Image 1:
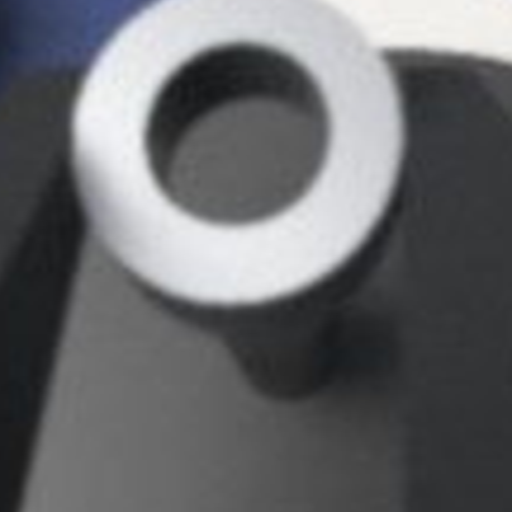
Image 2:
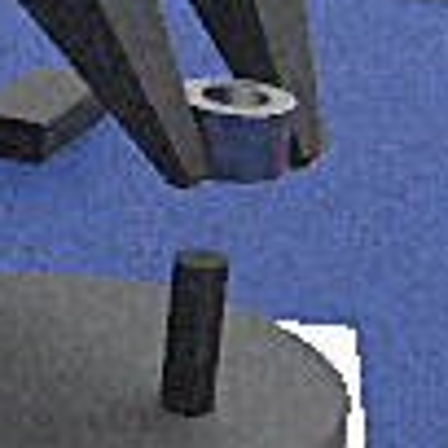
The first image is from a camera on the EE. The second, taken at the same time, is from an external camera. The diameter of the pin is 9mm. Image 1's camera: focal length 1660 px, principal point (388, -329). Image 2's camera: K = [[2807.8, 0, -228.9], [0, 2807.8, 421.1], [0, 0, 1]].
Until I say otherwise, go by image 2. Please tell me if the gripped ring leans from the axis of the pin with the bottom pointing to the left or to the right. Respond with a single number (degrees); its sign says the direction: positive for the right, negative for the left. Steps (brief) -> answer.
Bottom at (226, 163)
10 mm back along its center line: (234, 103)
If it were straight, that would be at (232, 102)
The difference has a component of 2.0 px to the right
At about 6.49 px/mm, that's 2.0 / 6.49 = 0.3 mm
Its upper end leans asin(0.3 / 10) = 2° that way, so its bottom points to the left
So: -2

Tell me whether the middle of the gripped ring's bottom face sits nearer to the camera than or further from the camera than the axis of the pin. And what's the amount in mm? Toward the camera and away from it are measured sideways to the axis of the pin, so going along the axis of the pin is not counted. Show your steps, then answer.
Bottom at (226, 163), pin at (201, 258)
Gap along the axis ≈ 17.1 mm
Pushed straight on, it lands at (215, 265)
Its miss has a component of 5.8 px nearer to the camera
Scale that way ≈ 2.15 px/mm
Offset = 5.8 / 2.15 = 2.7 mm
So: nearer, 2.7 mm
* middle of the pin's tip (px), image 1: (269, 290)
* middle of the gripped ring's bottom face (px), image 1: (253, 182)
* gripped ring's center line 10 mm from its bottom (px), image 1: (239, 137)
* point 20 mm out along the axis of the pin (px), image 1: (248, 232)
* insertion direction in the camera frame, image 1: [0.00, 0.50, 0.86]
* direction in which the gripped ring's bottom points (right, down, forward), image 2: [-0.06, 0.90, 0.42]
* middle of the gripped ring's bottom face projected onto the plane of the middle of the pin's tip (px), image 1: (270, 238)
